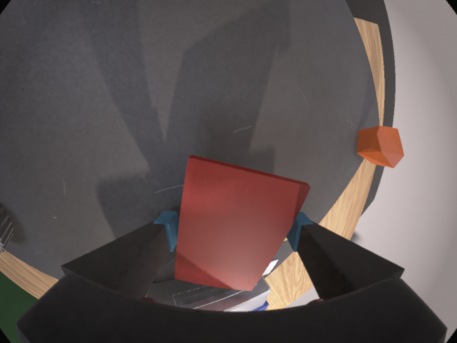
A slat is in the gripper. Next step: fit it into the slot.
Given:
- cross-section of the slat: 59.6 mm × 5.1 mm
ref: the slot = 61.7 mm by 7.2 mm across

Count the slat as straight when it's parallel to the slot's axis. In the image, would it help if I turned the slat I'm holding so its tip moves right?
Yes

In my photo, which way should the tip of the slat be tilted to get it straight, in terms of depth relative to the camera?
Away from the camera

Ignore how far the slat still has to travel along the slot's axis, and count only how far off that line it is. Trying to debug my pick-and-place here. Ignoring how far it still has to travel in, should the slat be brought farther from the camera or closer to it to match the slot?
Farther

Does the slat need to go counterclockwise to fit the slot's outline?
Yes

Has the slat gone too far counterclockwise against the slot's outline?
No

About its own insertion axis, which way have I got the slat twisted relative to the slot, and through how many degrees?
Clockwise, through 26 degrees.
